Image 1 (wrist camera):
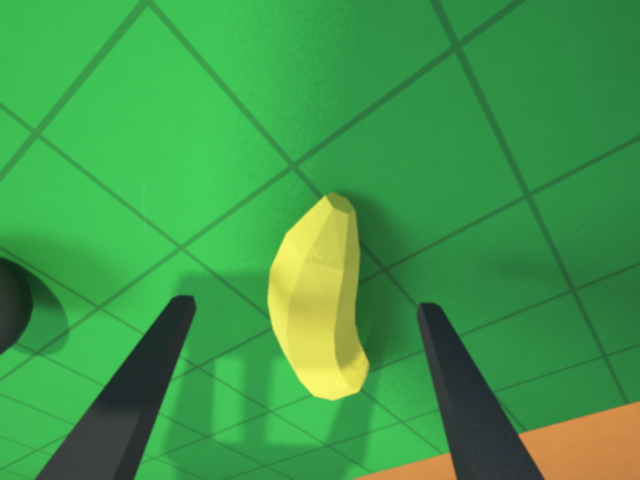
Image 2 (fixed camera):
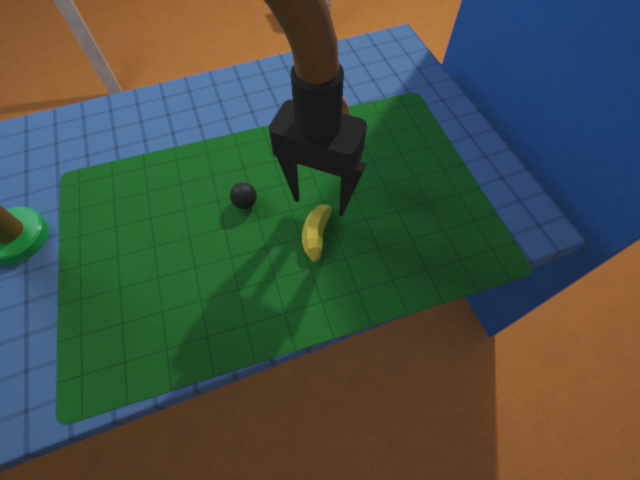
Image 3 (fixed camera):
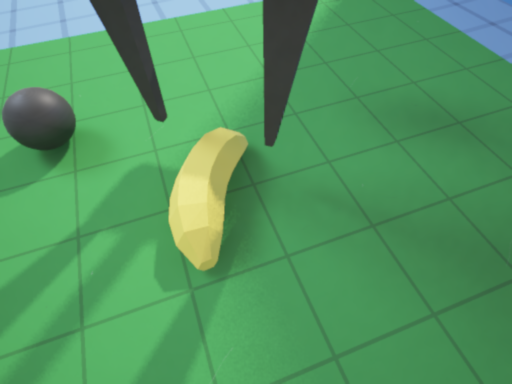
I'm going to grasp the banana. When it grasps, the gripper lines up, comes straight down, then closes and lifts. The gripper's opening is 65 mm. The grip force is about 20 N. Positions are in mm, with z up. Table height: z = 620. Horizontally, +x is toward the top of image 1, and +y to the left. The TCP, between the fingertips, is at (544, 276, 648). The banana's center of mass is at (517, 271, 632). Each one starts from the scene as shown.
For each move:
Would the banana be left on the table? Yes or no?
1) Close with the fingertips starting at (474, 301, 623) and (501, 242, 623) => No
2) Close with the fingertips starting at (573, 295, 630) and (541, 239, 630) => Yes
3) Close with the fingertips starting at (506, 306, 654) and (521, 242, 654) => Yes
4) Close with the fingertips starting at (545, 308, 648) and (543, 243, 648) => Yes
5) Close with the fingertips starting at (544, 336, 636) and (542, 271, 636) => Yes
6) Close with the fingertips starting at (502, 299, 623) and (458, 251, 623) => Yes
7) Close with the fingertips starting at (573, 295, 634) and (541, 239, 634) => Yes
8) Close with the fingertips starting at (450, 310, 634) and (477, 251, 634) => Yes
